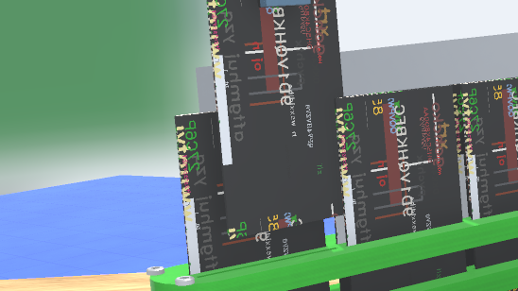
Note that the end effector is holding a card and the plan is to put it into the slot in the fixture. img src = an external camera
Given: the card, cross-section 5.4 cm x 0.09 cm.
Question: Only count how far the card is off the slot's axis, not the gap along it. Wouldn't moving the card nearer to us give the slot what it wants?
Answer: Yes
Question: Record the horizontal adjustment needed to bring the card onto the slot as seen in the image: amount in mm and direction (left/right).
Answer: 9.0 mm left
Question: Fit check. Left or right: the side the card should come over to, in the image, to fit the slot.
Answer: Left
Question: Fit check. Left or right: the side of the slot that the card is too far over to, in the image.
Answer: Right
